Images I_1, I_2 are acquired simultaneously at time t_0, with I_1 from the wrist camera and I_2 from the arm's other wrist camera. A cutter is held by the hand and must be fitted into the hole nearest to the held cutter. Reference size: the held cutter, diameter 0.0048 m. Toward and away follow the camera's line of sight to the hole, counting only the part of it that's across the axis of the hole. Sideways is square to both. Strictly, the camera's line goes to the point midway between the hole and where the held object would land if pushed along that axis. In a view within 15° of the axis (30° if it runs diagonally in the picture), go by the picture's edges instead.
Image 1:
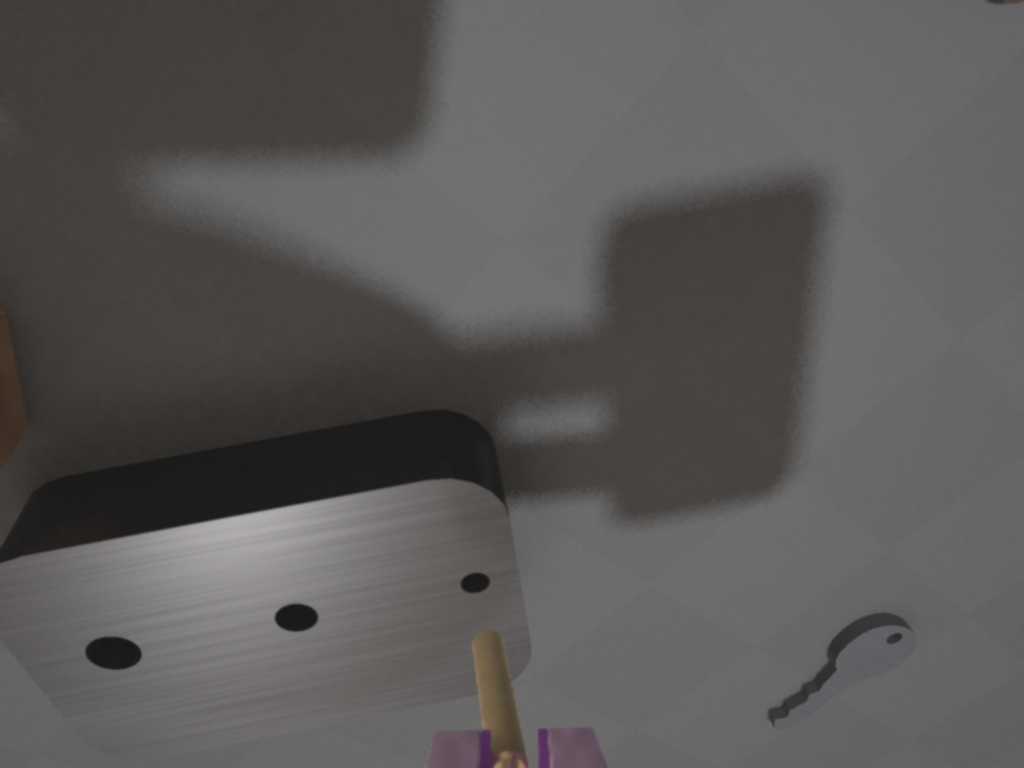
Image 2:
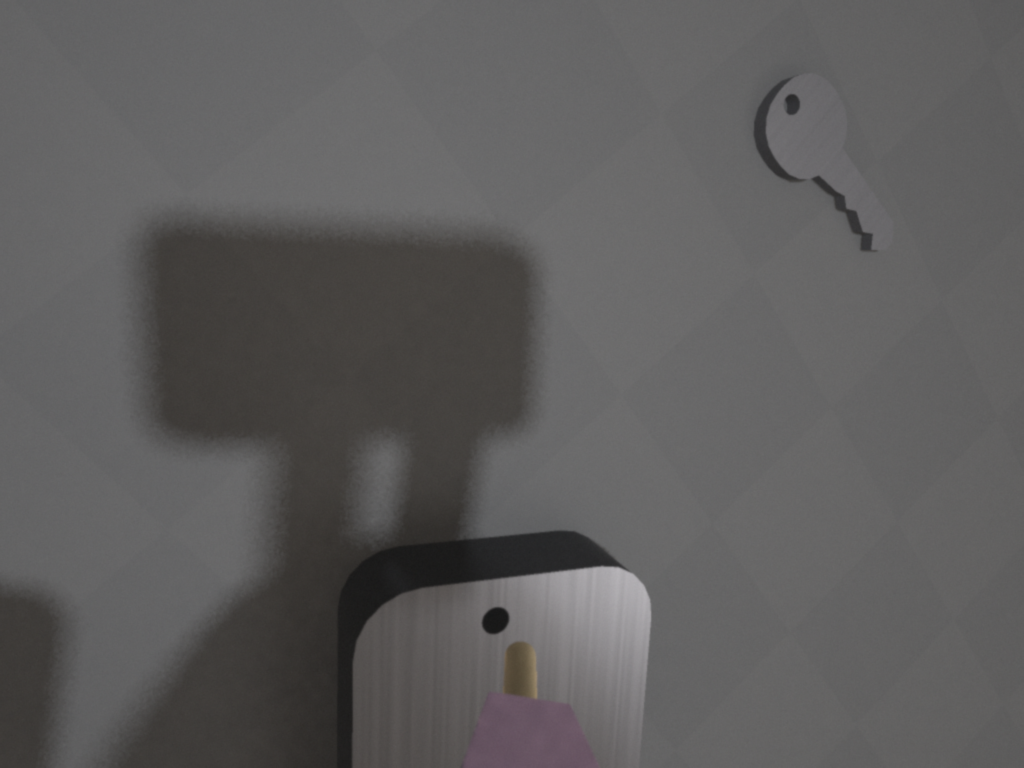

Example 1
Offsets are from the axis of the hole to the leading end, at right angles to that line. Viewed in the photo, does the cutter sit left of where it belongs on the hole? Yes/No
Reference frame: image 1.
No

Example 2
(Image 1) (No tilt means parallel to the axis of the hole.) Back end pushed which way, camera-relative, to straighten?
Away from the camera.

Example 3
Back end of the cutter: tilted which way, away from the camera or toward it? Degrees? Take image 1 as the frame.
Toward the camera, 22°
